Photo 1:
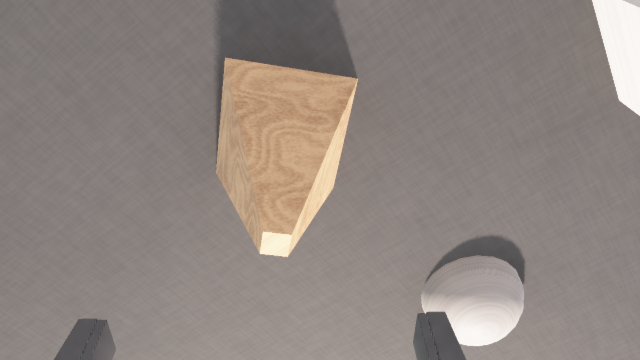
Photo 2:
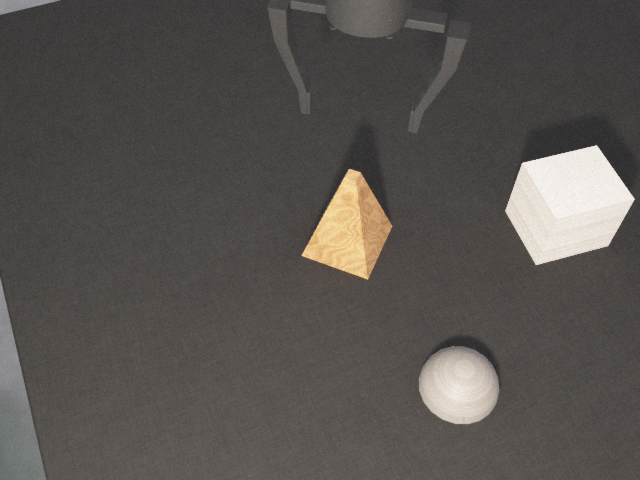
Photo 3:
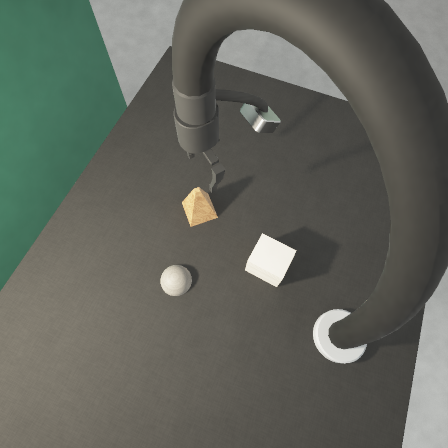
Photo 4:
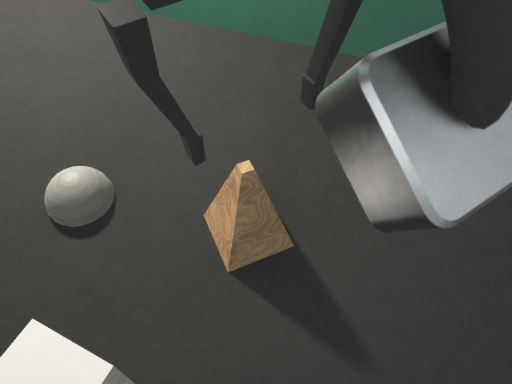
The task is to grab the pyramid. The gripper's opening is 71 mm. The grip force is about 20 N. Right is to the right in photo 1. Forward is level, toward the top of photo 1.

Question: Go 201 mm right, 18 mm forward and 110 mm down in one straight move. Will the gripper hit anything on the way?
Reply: Yes.
